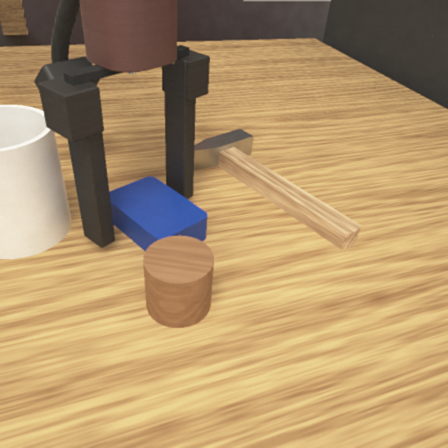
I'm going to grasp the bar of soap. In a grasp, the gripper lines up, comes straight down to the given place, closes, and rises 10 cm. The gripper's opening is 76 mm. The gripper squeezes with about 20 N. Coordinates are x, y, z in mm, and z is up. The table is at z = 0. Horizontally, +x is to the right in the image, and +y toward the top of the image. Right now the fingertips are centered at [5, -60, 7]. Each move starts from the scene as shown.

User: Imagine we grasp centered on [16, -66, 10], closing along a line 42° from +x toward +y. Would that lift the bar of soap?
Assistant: Yes.

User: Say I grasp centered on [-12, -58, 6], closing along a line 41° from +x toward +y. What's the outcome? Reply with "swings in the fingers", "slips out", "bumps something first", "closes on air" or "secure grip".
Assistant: bumps something first

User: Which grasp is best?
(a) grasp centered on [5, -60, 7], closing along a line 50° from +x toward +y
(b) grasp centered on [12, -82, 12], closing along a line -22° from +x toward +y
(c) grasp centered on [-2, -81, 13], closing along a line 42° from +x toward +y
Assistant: (a)
